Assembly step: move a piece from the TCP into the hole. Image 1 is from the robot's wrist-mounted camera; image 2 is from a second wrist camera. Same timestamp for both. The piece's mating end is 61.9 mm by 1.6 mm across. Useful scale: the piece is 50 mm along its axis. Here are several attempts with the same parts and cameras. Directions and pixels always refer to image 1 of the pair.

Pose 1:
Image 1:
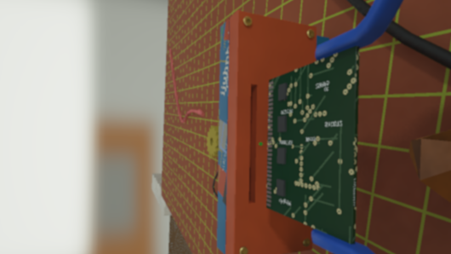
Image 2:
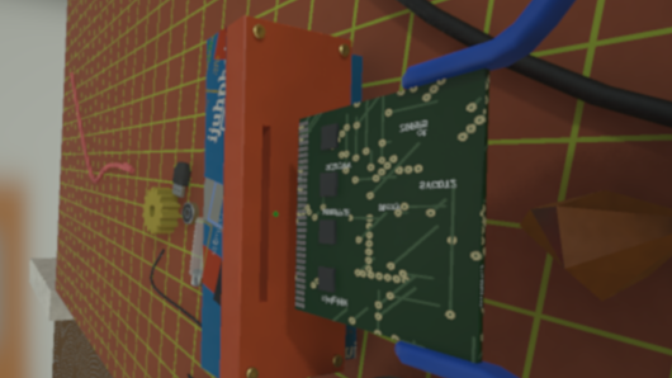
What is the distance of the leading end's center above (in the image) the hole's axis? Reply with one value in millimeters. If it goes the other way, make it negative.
0

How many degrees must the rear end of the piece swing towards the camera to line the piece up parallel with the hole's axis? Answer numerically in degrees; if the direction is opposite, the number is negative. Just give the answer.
0

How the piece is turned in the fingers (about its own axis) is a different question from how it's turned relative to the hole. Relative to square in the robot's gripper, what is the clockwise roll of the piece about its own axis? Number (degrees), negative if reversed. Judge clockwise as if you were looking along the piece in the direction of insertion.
0

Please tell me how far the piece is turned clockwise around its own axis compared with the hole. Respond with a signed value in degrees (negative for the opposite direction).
0
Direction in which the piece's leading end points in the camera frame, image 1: [-0.36, -0.02, 0.93]

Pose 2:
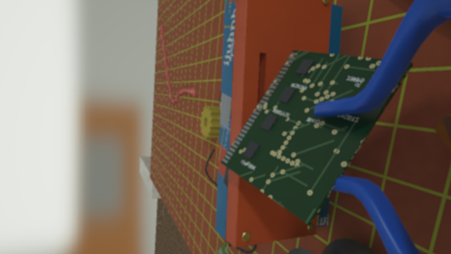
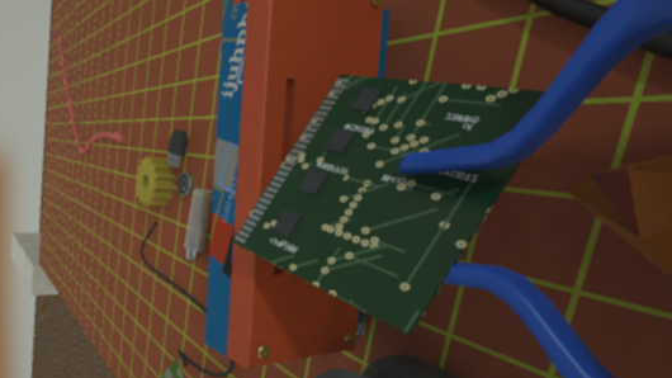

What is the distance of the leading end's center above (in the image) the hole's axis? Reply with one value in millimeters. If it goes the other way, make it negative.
6

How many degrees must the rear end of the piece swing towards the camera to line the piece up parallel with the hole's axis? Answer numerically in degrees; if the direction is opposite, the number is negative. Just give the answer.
10

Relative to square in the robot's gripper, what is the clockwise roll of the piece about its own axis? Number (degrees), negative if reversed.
26

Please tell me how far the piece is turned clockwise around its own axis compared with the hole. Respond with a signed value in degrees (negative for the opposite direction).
29
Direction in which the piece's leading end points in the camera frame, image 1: [-0.55, -0.35, 0.76]

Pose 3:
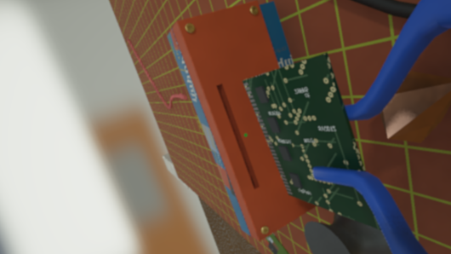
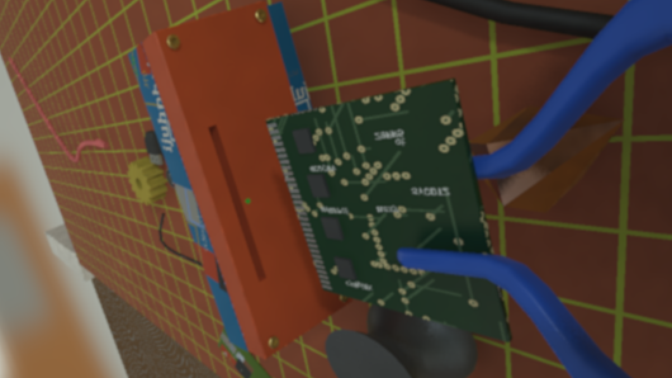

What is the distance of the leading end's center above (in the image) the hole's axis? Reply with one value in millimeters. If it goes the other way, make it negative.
-1

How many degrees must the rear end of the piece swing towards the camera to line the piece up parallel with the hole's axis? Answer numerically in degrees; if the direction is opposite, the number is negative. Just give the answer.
1

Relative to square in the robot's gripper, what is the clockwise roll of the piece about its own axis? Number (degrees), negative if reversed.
-28

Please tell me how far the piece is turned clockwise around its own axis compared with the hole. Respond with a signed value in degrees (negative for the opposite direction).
-5
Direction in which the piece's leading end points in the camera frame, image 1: [-0.37, -0.07, 0.92]
